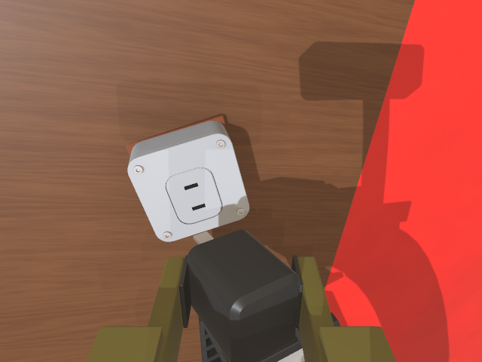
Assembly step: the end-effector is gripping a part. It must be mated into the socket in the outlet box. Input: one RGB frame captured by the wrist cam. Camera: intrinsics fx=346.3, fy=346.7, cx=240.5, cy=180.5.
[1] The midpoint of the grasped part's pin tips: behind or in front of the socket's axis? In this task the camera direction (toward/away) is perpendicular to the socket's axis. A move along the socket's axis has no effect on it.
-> behind

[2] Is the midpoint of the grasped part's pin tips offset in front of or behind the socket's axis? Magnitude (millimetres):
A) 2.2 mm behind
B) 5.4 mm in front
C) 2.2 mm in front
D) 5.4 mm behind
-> D

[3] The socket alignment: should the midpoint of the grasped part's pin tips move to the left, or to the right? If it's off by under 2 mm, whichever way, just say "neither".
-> neither

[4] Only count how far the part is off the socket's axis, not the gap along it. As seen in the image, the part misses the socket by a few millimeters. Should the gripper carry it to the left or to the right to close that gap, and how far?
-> To the right, 1.0 mm

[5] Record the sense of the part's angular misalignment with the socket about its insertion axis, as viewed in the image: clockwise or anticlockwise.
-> clockwise

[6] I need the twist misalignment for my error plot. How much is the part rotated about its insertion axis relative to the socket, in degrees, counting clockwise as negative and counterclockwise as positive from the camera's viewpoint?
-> -14°

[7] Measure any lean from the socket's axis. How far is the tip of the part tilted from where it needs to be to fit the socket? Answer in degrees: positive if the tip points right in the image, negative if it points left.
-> -21°

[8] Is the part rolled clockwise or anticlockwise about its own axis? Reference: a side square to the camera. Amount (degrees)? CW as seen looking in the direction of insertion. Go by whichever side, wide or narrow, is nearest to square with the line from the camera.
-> 29° clockwise

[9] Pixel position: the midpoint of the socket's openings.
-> (195, 196)

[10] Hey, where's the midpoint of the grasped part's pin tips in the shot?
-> (200, 247)

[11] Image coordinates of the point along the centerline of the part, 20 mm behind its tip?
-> (223, 273)

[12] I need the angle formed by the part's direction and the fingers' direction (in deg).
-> 32

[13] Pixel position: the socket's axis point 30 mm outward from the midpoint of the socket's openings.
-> (200, 230)

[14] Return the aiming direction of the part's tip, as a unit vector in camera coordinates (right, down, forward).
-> [-0.54, -0.36, 0.77]

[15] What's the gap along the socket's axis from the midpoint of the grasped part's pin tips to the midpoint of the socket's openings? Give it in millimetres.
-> 34.2 mm

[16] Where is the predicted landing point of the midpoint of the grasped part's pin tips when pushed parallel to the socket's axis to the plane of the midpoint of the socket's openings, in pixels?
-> (194, 206)
